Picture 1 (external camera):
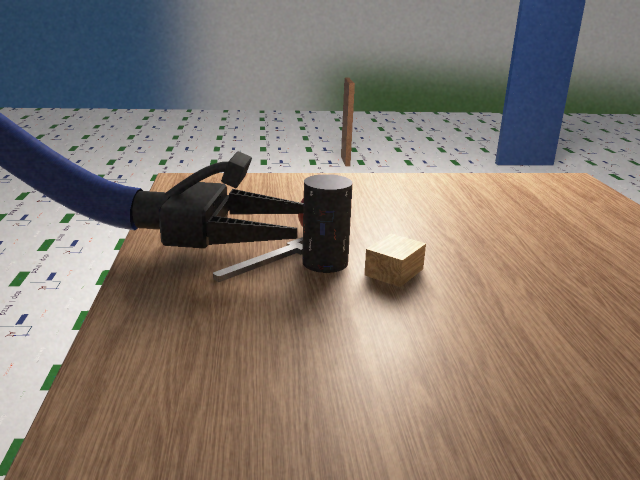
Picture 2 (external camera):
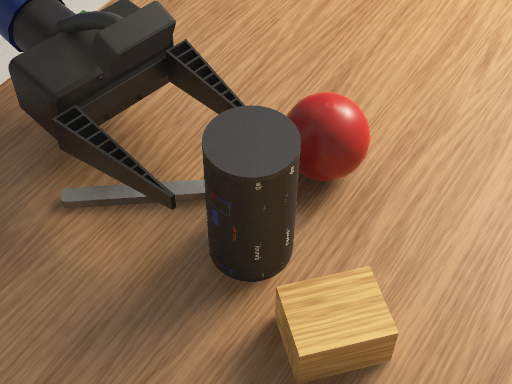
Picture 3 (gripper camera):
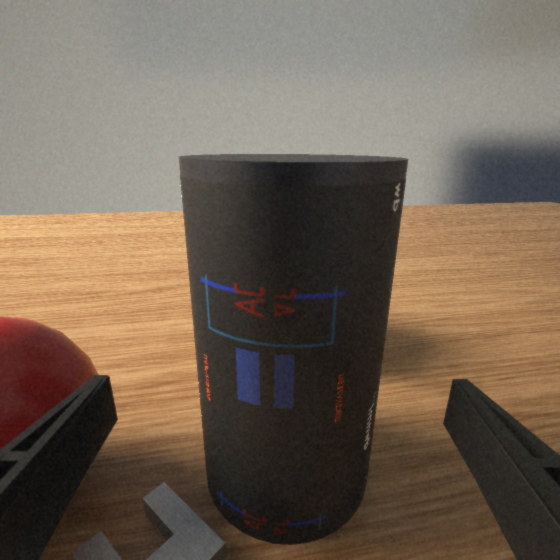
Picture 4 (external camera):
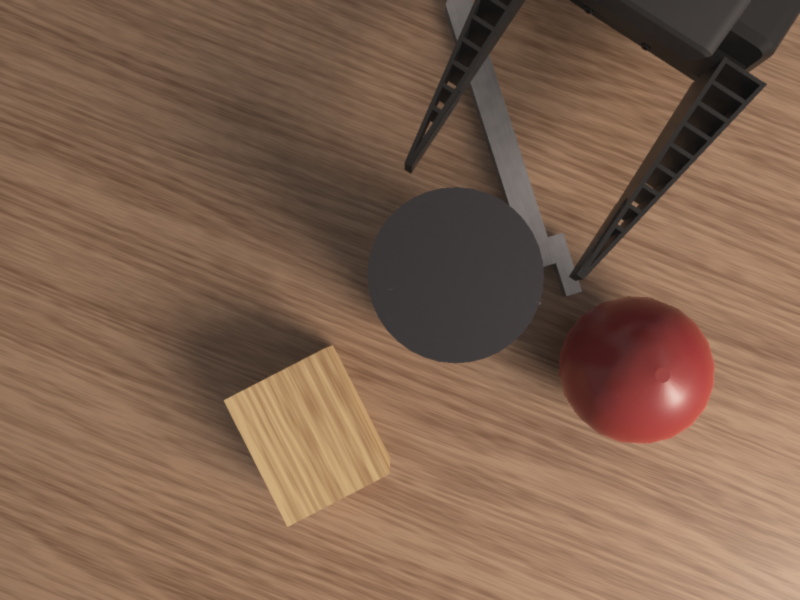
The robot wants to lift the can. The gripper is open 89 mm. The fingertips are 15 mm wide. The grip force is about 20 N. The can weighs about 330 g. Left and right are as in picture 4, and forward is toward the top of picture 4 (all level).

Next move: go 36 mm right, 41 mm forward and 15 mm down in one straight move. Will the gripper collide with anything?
No.
